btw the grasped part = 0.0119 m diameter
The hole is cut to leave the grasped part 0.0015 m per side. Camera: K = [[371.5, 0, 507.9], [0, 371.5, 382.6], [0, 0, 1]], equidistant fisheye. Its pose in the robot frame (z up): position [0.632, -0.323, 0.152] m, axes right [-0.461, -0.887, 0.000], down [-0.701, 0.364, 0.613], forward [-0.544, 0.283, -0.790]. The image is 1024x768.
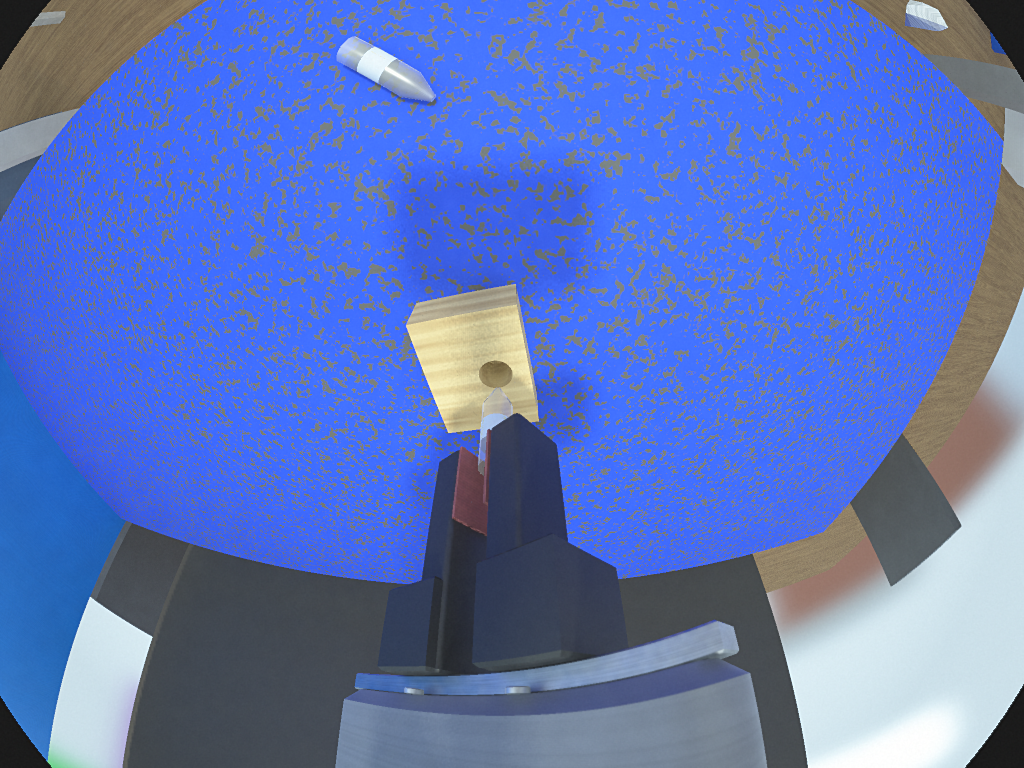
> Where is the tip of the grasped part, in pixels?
(497, 390)

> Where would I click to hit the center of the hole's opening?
(495, 374)

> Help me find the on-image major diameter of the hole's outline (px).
34 px

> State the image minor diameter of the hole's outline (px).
27 px

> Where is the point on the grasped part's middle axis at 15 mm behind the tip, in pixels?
(497, 414)

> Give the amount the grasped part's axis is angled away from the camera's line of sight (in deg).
39 degrees

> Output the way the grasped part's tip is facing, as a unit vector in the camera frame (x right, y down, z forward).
[0.00, -0.61, 0.79]

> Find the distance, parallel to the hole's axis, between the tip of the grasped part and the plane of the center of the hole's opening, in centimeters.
0.9 cm

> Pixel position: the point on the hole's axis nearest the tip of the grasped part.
(495, 387)

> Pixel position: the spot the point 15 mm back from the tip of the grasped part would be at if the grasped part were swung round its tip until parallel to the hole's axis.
(497, 414)

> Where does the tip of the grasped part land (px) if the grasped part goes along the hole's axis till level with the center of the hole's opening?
(498, 377)

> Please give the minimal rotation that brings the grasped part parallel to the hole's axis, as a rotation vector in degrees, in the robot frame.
[0, 0, 0]

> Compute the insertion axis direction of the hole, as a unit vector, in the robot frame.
[0.00, 0.00, -1.00]

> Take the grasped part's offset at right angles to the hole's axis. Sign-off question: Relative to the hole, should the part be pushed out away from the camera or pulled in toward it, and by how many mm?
In toward the camera, 1 mm

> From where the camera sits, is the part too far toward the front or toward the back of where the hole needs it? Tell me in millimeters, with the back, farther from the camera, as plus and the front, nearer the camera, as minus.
+1 mm

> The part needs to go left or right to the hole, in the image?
Left

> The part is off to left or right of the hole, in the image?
Right
